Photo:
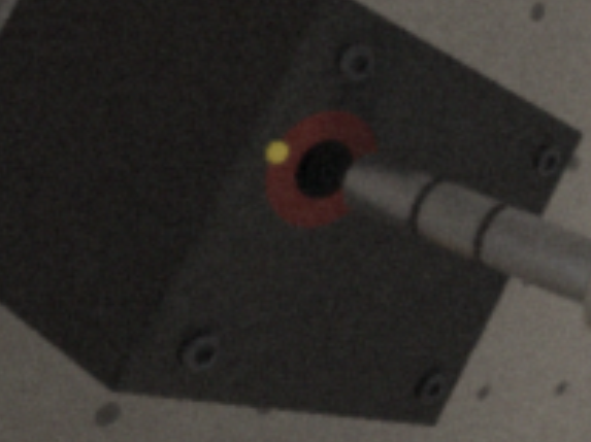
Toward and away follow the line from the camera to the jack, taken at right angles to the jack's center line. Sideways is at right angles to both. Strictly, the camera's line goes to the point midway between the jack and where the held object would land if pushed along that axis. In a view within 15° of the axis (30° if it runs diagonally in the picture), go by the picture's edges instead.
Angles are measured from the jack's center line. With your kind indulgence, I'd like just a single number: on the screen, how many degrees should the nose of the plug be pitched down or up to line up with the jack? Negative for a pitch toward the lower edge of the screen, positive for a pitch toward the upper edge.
+5°
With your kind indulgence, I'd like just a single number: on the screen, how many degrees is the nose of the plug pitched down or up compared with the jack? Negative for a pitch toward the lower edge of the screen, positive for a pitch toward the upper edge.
-5°
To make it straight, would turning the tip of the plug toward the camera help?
No
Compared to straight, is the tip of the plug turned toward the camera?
Yes
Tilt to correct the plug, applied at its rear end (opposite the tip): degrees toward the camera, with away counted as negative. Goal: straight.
11°
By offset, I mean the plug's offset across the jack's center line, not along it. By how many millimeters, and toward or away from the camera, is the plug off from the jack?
2 mm away from the camera.
